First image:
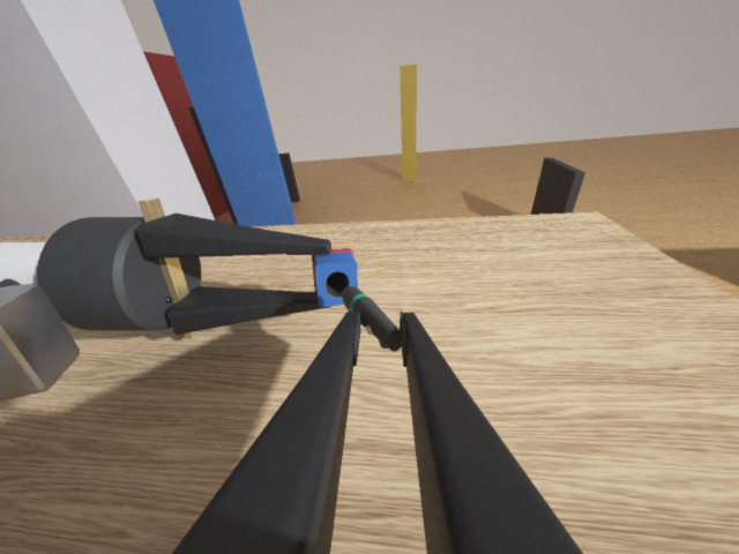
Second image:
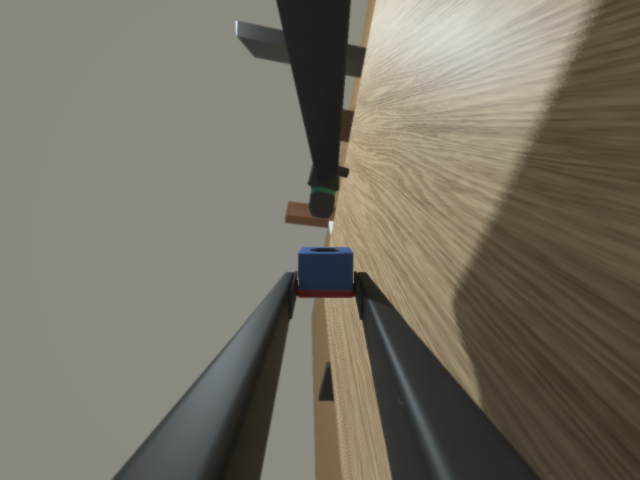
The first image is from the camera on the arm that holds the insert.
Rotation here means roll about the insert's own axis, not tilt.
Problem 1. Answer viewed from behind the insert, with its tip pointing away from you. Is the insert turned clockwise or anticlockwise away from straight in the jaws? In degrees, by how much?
anticlockwise, 14 degrees
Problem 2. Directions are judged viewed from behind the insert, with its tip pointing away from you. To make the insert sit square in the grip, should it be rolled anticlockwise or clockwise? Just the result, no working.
clockwise
